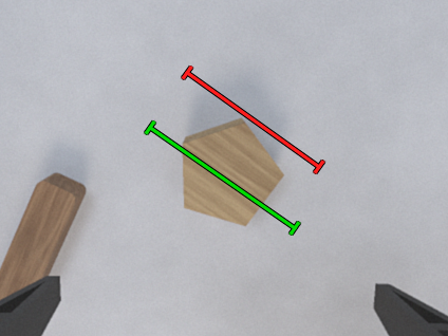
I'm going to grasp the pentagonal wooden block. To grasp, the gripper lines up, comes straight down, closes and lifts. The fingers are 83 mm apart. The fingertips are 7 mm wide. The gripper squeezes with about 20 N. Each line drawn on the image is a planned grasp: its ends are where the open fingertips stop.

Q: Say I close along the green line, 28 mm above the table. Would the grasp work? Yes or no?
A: No
